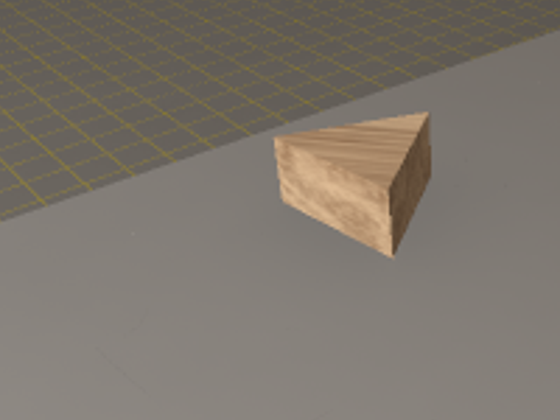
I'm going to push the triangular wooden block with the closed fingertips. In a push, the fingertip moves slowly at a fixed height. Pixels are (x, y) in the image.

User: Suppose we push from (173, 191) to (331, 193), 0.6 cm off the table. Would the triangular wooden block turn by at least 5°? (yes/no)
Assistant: yes
